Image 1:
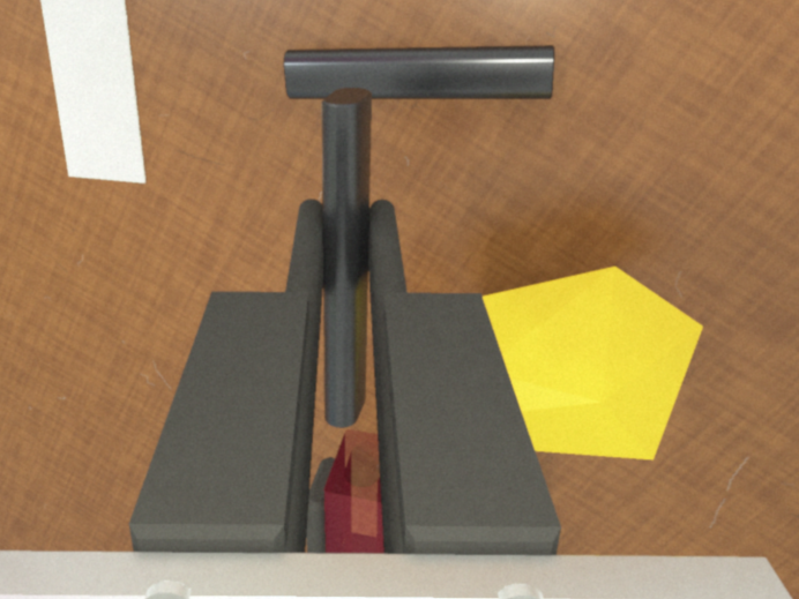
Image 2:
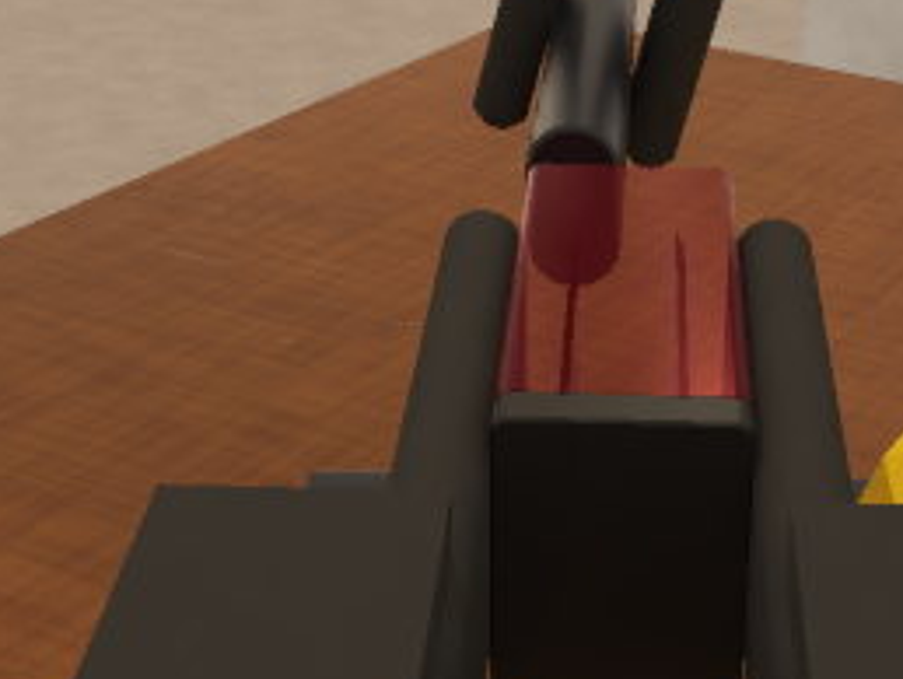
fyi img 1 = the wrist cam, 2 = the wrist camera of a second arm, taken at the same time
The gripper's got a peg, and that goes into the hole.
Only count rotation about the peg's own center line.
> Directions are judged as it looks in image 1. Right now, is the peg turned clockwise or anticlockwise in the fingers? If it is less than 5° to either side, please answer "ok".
Clockwise
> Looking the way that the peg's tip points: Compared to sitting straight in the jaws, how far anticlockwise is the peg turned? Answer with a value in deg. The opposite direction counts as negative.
-16
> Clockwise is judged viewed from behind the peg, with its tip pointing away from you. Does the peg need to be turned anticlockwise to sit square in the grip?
Yes
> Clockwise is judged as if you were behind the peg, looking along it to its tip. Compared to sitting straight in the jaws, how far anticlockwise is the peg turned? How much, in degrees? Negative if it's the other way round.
-16
